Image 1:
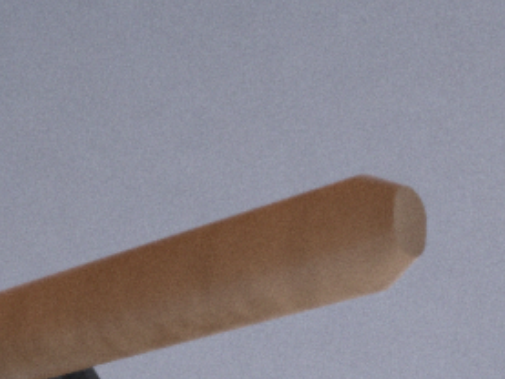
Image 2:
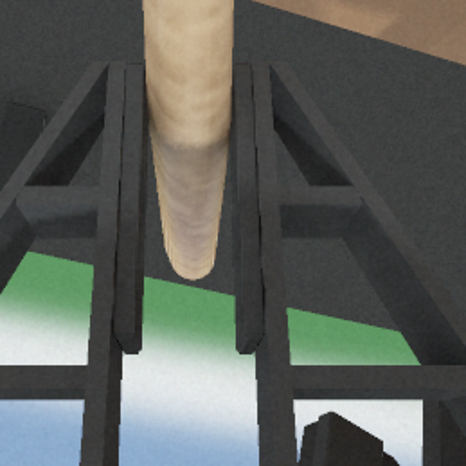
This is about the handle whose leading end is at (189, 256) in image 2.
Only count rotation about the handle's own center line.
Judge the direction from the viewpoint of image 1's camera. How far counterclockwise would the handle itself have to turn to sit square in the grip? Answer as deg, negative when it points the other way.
+24

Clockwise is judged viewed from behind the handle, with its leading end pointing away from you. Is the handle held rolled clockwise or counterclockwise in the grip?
Counterclockwise

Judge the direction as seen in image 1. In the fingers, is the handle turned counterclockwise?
No

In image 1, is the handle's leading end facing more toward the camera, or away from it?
Toward

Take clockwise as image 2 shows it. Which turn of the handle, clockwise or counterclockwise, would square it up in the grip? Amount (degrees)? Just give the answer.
Clockwise, 24 degrees
